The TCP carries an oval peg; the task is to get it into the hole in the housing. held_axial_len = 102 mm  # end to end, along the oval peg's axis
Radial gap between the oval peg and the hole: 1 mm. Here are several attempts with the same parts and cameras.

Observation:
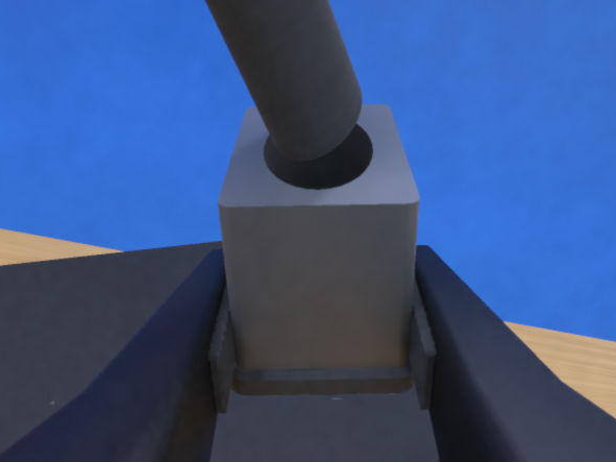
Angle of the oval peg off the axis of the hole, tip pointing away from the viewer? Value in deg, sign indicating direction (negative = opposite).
7
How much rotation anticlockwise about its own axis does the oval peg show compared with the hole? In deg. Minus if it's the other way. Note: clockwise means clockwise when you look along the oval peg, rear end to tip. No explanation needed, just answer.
-1
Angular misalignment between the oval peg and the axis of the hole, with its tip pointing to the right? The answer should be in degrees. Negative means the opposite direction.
20
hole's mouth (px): (318,146)
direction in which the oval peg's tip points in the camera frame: [0.36, 0.73, 0.58]

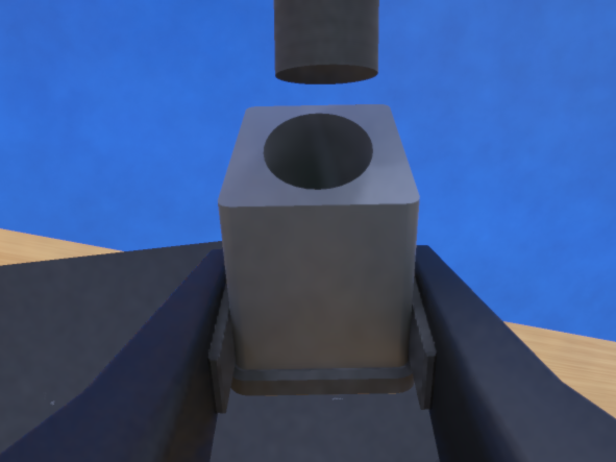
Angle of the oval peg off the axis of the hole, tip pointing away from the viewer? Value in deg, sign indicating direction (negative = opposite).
-20
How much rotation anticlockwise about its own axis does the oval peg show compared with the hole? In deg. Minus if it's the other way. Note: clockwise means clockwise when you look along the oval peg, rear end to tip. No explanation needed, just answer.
3
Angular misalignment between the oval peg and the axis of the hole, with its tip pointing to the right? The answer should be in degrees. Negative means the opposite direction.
-1
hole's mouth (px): (318,146)
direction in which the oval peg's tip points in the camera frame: [0.00, 0.98, 0.19]
